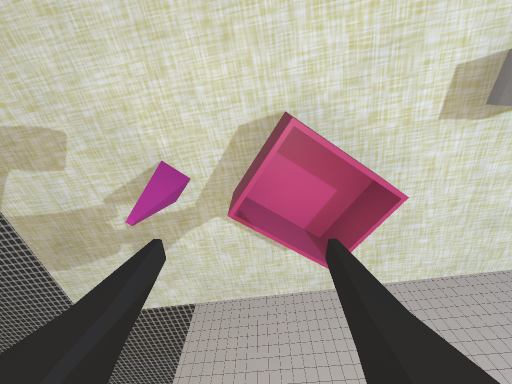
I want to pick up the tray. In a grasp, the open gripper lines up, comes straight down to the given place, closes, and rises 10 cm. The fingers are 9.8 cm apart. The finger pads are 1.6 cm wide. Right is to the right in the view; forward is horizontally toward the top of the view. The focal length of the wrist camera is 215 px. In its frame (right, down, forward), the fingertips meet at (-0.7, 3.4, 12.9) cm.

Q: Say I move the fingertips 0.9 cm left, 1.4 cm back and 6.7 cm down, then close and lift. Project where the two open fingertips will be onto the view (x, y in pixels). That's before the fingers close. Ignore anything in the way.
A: (186, 211) and (293, 210)

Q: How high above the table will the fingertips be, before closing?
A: 3.4 cm

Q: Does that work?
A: Yes

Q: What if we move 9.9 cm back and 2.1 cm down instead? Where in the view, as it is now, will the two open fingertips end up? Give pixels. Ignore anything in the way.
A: (193, 319) and (304, 320)

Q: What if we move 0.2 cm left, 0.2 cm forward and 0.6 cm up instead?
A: (155, 253) and (327, 253)

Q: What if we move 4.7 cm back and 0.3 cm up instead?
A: (174, 306) and (318, 306)

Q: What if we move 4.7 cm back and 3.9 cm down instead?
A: (192, 261) and (306, 261)

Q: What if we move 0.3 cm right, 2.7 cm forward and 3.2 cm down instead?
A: (179, 185) and (323, 184)

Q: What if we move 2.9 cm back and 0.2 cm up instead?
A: (171, 285) and (321, 285)

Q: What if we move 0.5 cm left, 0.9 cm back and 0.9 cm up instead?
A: (151, 270) and (319, 270)
